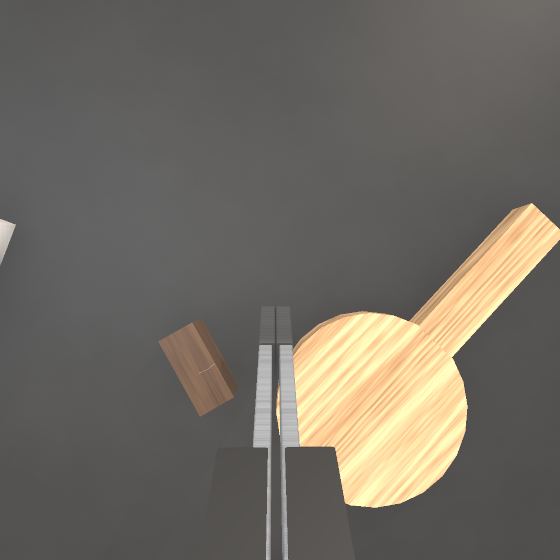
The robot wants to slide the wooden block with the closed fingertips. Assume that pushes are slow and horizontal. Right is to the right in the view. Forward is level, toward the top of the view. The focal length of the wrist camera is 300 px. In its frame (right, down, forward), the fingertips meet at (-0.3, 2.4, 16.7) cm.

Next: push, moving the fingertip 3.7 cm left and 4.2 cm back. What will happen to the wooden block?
It slides, and turns clockwise by about 50° (seen from above).

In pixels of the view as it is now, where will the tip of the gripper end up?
(208, 399)

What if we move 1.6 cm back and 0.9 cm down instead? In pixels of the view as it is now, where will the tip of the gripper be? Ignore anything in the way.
(275, 349)

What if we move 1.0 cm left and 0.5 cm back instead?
(257, 332)

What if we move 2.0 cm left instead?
(239, 323)

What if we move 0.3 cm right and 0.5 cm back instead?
(280, 332)

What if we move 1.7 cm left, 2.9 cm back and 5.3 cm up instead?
(231, 415)
